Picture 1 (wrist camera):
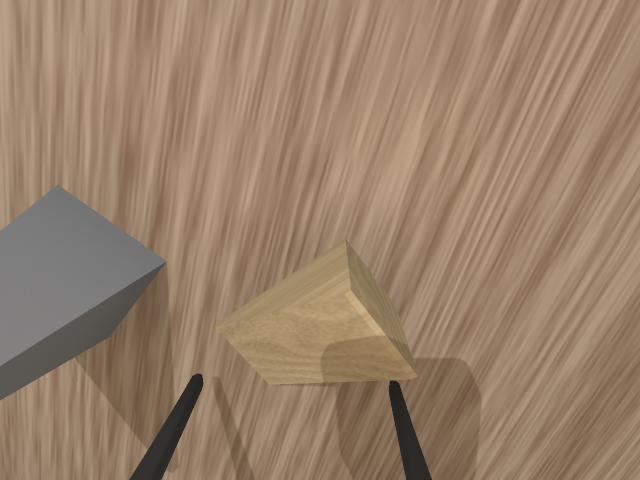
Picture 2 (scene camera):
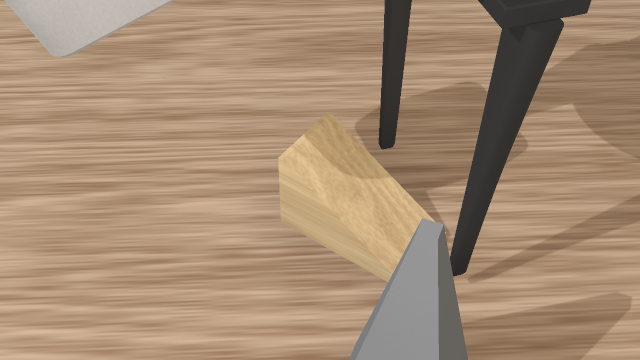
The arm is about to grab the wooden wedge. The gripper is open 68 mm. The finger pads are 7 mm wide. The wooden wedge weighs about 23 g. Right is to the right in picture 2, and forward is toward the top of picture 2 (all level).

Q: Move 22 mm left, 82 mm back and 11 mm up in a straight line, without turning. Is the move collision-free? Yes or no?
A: No
